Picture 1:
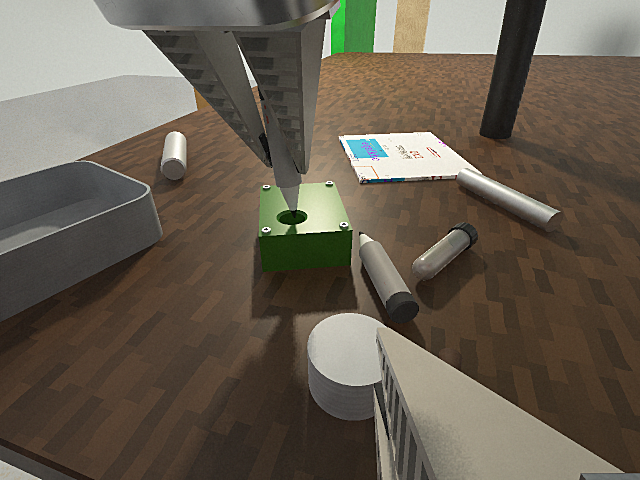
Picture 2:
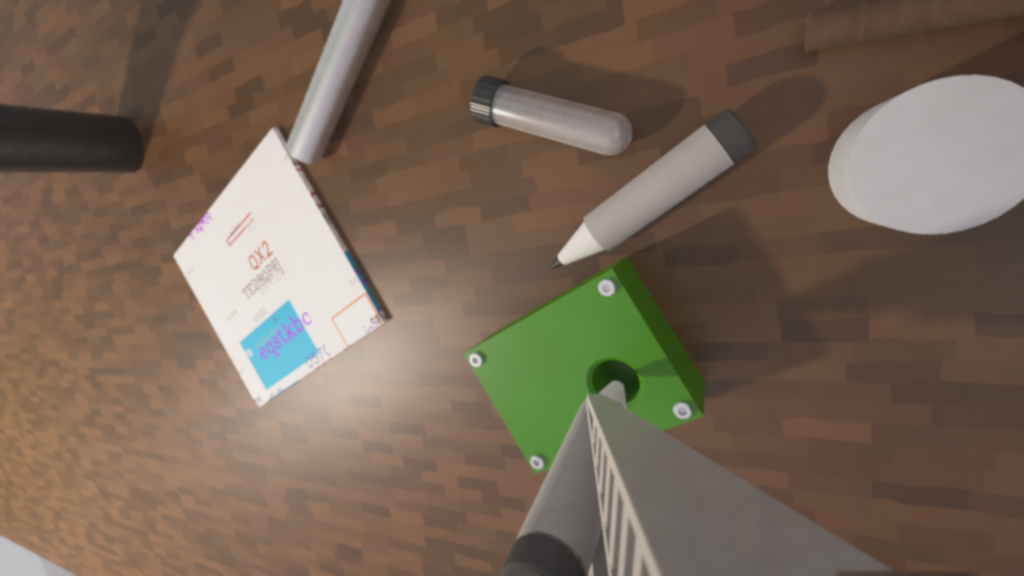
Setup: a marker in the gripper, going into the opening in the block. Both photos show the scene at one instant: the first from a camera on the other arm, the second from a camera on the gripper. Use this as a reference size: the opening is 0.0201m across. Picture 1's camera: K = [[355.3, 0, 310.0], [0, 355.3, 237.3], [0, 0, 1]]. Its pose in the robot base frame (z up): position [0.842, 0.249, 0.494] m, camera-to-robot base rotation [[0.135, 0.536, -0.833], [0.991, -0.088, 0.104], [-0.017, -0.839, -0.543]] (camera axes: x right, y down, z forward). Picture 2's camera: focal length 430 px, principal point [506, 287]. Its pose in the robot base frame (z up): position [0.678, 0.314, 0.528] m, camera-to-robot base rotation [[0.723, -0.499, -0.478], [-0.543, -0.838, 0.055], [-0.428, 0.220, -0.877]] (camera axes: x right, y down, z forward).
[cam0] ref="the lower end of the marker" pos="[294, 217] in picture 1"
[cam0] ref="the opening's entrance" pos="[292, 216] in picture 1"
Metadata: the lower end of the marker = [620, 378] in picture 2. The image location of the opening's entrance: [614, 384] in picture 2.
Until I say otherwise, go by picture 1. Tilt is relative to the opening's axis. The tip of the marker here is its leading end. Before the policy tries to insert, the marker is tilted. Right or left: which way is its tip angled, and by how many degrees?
Right, 6 degrees

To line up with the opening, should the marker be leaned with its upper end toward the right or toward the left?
Its upper end should be leaned toward the right.

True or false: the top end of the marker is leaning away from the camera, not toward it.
True

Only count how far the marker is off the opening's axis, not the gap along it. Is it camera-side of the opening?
Yes.

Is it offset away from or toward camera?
Toward

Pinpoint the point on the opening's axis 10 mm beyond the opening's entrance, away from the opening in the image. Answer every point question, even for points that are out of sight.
[291, 205]

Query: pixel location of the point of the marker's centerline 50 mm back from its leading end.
[283, 152]

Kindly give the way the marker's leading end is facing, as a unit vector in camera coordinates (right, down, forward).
[0.13, 0.86, 0.49]

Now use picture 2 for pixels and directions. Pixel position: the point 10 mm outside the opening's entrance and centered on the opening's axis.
[609, 394]

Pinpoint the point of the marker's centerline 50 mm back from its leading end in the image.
[588, 461]

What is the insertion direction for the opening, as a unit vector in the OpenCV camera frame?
[0.43, -0.22, 0.88]

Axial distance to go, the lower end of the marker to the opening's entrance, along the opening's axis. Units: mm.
2.0 mm

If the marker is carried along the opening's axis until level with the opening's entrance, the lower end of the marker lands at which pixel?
[621, 376]

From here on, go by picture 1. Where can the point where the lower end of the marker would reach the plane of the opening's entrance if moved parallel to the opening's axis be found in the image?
[294, 219]
